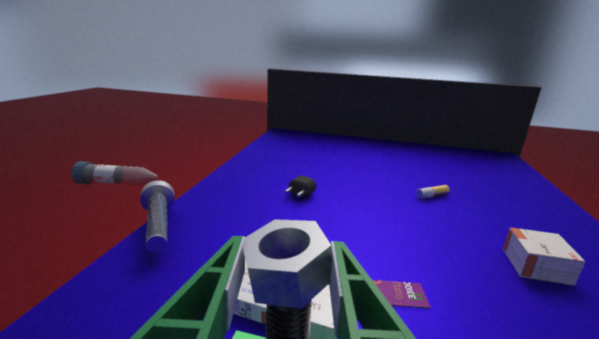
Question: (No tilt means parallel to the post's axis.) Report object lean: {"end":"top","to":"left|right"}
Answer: {"end":"top","to":"left"}
